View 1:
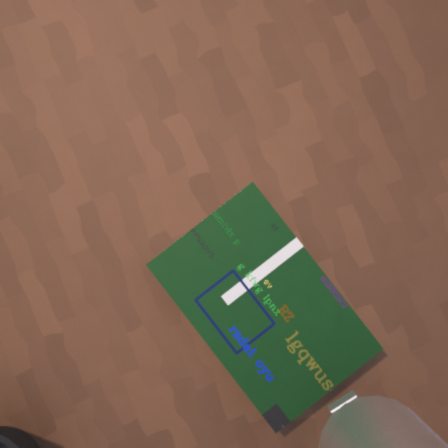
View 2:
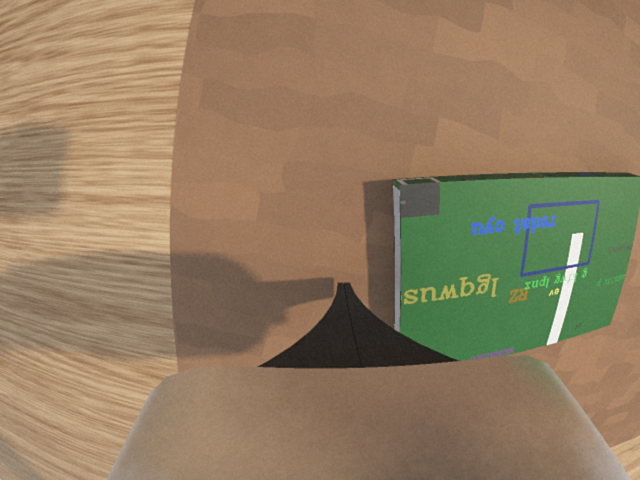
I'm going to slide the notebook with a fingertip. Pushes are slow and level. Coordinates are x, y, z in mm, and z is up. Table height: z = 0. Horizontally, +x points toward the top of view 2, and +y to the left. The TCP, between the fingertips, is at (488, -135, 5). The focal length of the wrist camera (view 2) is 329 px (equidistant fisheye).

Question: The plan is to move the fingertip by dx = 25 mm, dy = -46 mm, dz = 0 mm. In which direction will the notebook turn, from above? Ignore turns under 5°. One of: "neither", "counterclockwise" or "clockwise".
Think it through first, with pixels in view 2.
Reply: The push goes from (343, 291) to (461, 231).
In view 2, it goes mostly right.
The center of mass is at (535, 269).
The push's line passes above the center of mass.
Pushing right, above the center of mass, turns it clockwise.
Answer: clockwise
